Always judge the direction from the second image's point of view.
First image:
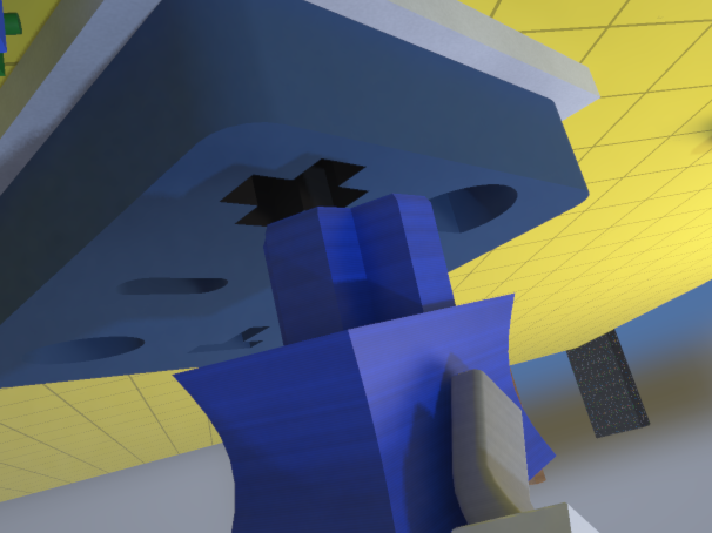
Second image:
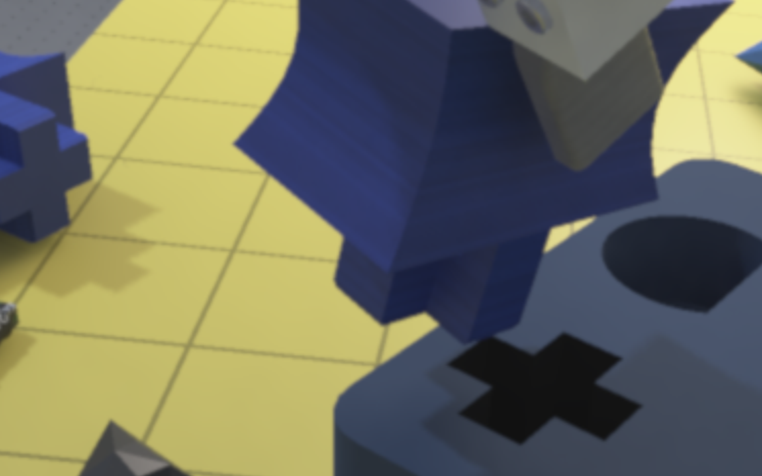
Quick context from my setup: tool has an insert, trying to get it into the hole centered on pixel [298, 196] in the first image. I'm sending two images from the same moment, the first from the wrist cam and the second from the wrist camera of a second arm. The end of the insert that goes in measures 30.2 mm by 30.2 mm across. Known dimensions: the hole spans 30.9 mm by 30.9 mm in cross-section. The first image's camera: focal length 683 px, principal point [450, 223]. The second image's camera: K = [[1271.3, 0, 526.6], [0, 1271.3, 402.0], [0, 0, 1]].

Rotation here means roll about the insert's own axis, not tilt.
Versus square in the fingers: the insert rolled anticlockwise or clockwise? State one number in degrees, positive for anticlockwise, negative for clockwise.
5
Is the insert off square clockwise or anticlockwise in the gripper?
anticlockwise
